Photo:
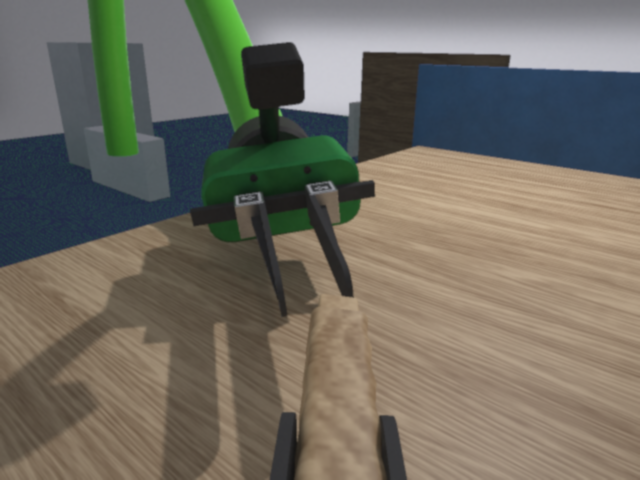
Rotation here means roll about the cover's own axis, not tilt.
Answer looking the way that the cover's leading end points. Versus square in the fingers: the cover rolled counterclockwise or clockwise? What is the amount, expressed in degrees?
clockwise, 7 deg
